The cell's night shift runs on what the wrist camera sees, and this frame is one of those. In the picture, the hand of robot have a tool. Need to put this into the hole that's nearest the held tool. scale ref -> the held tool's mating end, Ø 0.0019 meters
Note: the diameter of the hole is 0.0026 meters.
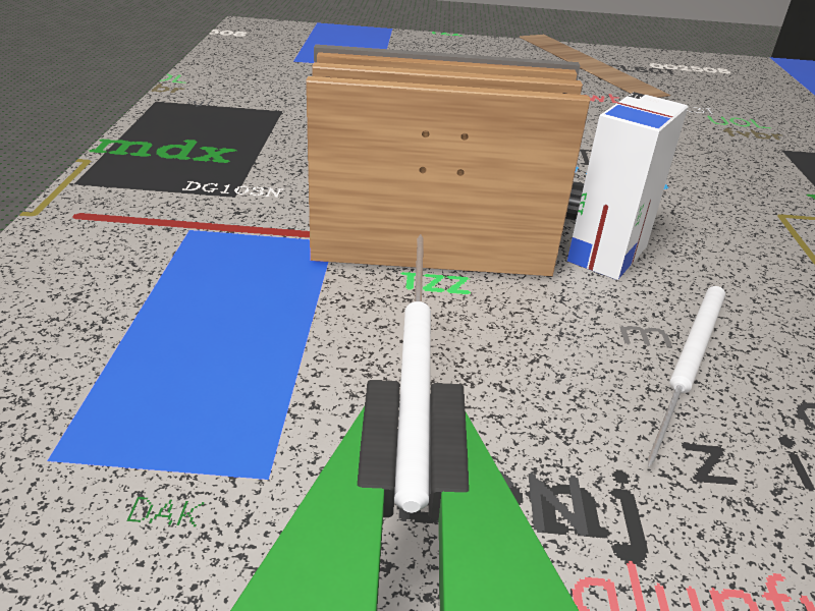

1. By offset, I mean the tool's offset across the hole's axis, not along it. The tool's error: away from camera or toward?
Away from the camera.
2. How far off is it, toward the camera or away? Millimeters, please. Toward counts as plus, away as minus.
-2.0 mm
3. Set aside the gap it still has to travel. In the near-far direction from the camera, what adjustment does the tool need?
Move it nearer the camera.
